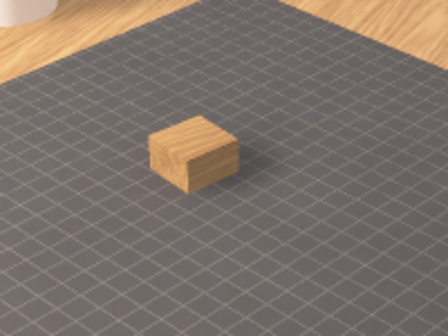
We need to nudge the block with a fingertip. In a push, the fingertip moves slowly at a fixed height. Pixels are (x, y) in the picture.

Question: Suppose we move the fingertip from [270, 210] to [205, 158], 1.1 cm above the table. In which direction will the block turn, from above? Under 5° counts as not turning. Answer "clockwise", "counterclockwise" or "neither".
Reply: neither
